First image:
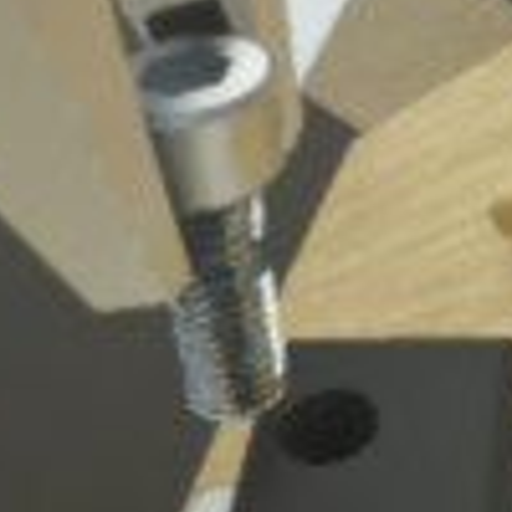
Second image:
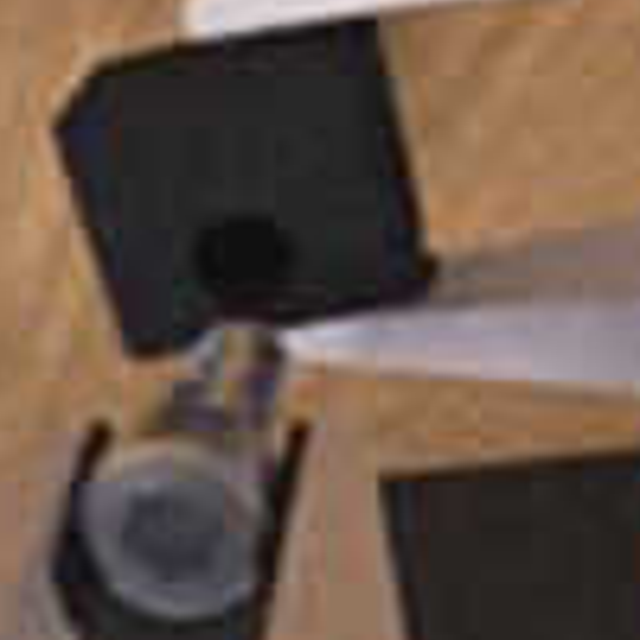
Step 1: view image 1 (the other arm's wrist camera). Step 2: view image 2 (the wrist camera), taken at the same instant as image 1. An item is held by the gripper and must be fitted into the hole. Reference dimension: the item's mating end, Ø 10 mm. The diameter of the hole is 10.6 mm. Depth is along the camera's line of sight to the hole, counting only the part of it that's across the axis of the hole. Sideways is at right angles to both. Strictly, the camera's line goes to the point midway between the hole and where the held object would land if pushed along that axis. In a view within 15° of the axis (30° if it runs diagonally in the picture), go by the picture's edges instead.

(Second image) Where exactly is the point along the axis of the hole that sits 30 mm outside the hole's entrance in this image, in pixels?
[204, 403]

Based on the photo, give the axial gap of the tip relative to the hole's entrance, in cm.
0.30 cm

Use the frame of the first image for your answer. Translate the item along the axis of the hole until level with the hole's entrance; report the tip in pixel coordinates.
[242, 411]

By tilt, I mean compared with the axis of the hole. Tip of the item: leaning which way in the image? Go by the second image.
Right

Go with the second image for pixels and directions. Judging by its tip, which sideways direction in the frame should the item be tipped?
Left

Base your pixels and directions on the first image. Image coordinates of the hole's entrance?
[328, 425]

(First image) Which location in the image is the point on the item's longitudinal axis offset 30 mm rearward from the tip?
[195, 134]

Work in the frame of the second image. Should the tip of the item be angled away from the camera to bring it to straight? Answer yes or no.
no

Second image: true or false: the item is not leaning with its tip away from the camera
false

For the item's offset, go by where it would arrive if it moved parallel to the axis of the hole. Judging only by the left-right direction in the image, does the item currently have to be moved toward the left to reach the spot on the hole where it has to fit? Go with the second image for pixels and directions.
Yes

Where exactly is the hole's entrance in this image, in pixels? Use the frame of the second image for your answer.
[243, 262]

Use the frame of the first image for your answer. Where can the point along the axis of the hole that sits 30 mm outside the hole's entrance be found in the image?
[267, 179]

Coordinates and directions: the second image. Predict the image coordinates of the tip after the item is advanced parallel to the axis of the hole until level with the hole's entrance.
[247, 353]

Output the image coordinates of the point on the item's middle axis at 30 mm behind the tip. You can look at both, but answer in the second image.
[185, 500]

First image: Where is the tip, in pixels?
[236, 390]

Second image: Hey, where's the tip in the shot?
[244, 366]

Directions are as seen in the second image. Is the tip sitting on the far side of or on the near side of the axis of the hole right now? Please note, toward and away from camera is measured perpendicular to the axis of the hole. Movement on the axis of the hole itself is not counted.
Far side

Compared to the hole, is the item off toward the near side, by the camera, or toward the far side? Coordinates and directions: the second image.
Toward the far side, 9.5 mm.
